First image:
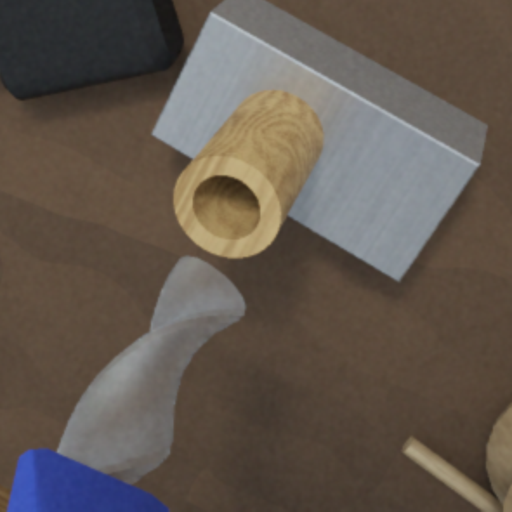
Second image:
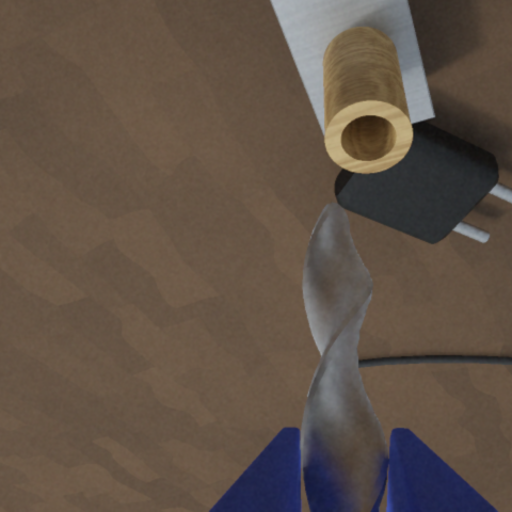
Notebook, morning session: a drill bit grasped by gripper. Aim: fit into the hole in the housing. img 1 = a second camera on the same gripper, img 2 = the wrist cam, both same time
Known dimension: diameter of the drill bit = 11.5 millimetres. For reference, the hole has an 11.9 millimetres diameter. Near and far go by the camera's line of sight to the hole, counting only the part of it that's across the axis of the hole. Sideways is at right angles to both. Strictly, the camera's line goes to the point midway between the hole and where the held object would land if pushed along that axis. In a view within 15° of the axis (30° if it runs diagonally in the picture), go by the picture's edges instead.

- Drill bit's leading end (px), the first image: x=212, y=285
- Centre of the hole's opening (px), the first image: x=226, y=207
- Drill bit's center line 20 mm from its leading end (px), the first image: x=159, y=369
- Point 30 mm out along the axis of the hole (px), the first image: x=162, y=300
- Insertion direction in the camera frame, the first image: [0.35, -0.33, 0.88]
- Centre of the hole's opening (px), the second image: x=368, y=138
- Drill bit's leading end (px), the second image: x=335, y=226
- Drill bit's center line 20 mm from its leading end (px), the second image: x=338, y=315
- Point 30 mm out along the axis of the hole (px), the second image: x=379, y=236
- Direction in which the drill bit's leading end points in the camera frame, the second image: [0.02, -0.72, 0.70]
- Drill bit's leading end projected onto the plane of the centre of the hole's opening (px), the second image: x=331, y=128
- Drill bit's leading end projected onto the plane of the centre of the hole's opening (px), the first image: x=269, y=193

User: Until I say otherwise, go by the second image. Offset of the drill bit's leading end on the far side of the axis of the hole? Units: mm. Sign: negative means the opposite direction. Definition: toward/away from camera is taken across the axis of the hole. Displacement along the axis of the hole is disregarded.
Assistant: -3

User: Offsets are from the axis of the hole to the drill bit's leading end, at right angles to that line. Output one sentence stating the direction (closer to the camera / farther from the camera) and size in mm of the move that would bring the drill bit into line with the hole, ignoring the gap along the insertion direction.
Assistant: Move it 3 mm farther from the camera.

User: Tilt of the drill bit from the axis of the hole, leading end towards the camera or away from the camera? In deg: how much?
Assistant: 0°

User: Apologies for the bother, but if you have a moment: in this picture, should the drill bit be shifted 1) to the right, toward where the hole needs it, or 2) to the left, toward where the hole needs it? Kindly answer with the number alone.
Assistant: 1

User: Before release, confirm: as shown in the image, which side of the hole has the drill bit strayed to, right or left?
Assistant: Left
